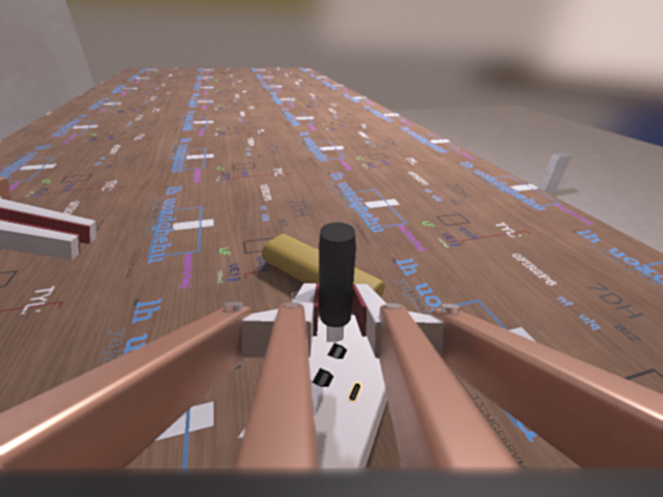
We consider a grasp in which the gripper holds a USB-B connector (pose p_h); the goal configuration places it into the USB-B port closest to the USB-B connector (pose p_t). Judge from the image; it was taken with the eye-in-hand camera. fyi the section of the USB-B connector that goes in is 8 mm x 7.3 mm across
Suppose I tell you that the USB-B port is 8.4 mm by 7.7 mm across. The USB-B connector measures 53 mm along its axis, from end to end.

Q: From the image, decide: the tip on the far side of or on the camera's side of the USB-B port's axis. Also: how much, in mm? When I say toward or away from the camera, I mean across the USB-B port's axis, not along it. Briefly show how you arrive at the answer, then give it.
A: Tip at [334, 335], USB-B port at [337, 351]
Gap along the axis ≈ 15.5 mm
Pushed straight in, it lands at [333, 357]
Its miss has a component of 6.3 px towards the camera
Scale that way ≈ 1.79 px/mm
Offset = 6.3 / 1.79 = 3.5 mm
=> Camera's side, 3.5 mm

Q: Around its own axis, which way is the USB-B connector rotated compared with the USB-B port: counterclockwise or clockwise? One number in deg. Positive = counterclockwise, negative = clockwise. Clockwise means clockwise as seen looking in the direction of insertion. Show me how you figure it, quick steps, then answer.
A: Across its tip, its midline runs from [326, 335] to [343, 334]
Matched to the USB-B port, that would run from [327, 332] to [342, 337]
So it's rolled about 25° counterclockwise
=> +25

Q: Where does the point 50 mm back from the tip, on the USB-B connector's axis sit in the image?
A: [337, 239]

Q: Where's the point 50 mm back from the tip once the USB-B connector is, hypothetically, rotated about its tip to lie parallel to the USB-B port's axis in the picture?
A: [339, 238]
